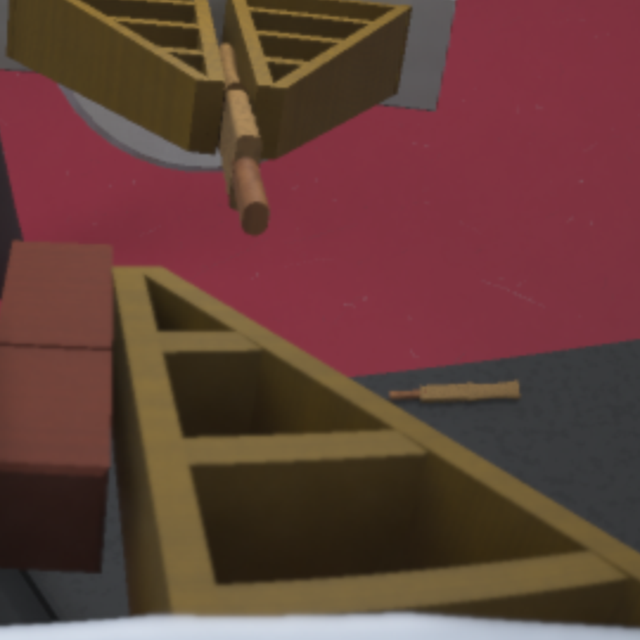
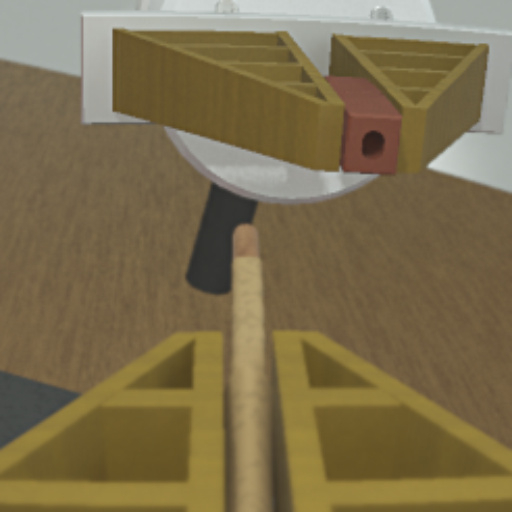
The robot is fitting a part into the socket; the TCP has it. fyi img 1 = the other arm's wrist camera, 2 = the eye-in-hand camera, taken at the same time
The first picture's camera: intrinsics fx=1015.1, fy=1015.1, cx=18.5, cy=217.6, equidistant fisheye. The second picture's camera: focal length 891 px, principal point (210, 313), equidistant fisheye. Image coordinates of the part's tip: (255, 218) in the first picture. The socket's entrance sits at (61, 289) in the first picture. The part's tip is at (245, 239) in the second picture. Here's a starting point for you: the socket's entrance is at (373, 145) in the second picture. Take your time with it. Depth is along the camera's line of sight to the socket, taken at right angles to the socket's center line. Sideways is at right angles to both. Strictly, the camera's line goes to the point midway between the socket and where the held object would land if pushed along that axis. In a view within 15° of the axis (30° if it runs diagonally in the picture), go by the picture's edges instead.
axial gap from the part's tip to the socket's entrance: 26.1 mm

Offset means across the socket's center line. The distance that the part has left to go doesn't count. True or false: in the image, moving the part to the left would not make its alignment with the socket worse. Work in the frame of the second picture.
False
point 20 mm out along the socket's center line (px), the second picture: (400, 187)
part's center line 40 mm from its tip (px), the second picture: (248, 440)
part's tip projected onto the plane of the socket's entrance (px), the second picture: (237, 174)

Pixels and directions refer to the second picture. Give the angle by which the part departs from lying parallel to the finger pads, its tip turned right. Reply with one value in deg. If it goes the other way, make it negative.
1.3
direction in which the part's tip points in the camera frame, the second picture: [0.03, -0.52, 0.85]

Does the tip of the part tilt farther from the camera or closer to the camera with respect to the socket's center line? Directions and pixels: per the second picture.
closer

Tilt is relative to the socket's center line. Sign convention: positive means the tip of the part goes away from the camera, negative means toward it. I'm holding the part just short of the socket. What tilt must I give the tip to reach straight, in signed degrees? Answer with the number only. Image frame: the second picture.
2.9

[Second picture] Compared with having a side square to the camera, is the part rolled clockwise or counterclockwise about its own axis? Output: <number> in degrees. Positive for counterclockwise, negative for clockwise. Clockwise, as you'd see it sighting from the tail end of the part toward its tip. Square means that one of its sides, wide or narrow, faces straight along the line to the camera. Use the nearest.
-1.4
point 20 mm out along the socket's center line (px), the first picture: (71, 189)

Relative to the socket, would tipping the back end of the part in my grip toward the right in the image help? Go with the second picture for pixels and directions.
Yes

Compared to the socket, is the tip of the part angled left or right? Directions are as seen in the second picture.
Right.
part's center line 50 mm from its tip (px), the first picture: (226, 95)
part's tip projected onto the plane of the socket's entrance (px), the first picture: (289, 352)

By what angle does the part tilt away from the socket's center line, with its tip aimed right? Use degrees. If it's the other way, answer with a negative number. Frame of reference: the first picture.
-1.6
